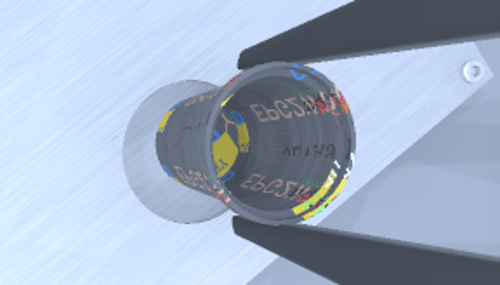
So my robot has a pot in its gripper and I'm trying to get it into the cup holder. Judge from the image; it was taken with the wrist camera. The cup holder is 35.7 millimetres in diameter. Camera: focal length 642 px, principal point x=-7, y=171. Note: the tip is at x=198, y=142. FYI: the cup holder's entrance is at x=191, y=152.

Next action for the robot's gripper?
It's lined up and straight, so push it straight in.

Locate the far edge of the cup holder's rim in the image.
x=257, y=154

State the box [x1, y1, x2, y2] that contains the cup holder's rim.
[122, 80, 257, 223]

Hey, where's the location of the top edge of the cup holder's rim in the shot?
x=194, y=80

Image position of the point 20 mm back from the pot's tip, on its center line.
x=242, y=143

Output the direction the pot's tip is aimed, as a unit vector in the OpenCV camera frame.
[-0.15, -0.05, 0.99]

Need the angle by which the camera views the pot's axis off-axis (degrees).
26.6

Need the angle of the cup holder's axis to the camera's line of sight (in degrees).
26.1

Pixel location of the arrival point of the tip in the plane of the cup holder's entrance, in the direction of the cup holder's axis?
x=192, y=142

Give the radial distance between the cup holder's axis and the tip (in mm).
2.5
